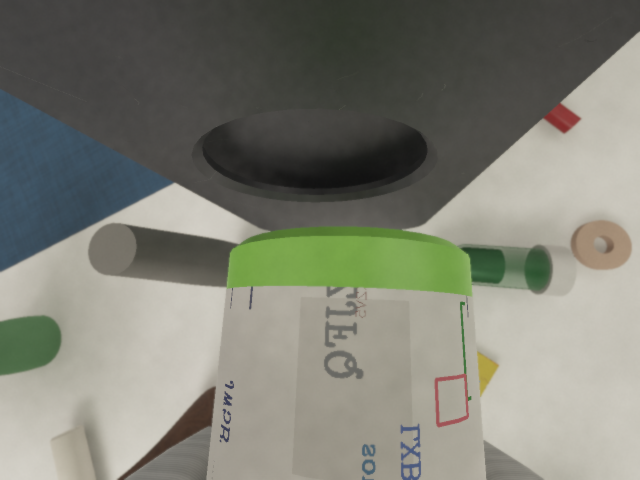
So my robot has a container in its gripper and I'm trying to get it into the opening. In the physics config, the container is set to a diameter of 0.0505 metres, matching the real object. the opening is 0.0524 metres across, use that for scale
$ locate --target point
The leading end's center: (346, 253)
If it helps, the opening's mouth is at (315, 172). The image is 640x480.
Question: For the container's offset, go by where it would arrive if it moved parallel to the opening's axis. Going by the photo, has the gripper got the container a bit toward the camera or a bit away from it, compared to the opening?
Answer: A bit toward the camera, 2.7 mm.
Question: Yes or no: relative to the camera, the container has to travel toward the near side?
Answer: No
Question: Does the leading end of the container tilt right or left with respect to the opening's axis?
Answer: Right
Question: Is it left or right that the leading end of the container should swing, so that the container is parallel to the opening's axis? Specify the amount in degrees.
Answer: 2.0° left
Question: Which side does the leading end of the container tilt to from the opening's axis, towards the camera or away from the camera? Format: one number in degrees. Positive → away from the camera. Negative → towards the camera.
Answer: +5.2
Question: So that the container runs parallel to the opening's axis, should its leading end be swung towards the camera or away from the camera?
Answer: Towards
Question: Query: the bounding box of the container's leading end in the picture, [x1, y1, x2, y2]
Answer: [241, 226, 457, 268]
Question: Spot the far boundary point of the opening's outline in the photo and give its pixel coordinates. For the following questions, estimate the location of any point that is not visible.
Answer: (319, 200)
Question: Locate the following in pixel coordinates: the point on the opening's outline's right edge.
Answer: (422, 171)
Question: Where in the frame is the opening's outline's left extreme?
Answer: (210, 174)
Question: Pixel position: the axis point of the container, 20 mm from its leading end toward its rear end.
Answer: (344, 346)
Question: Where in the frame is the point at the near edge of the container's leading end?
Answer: (353, 226)
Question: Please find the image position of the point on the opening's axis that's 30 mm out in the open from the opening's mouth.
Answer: (315, 296)
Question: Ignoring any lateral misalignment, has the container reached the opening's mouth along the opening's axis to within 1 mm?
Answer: No
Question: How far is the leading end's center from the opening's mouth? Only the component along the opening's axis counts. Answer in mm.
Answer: 20.3 mm
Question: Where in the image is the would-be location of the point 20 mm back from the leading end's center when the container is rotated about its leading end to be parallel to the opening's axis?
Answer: (347, 345)
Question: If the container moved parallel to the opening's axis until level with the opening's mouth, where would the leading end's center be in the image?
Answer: (345, 168)
